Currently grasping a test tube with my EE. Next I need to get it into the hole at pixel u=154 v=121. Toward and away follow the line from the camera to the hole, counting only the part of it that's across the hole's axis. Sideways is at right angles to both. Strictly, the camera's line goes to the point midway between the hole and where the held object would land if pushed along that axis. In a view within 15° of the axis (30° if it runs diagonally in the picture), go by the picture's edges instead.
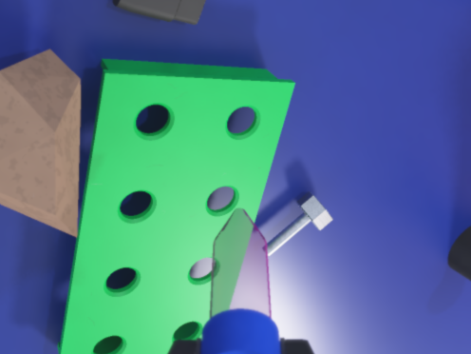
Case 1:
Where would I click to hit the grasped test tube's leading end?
(239,212)

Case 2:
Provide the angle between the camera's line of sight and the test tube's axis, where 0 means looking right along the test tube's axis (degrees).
42°

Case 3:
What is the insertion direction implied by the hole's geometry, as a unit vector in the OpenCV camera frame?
[-0.42, -0.42, 0.80]

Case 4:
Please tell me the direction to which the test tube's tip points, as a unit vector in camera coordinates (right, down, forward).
[0.00, -0.50, 0.87]

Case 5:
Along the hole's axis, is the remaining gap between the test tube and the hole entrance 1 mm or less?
No

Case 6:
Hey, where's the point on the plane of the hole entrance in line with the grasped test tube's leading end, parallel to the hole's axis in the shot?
(146,81)

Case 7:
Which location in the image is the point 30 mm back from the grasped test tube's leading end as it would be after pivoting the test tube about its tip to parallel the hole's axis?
(299,296)

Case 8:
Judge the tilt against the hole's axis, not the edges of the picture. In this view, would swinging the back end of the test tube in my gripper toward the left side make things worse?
Yes

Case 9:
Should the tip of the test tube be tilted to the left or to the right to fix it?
The tip should be tilted to the left.

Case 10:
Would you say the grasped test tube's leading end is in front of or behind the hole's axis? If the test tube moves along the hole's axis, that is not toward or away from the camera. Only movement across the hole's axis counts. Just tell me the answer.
In front

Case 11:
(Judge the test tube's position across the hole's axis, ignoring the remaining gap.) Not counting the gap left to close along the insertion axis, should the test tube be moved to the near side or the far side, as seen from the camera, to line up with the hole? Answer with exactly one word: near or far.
far
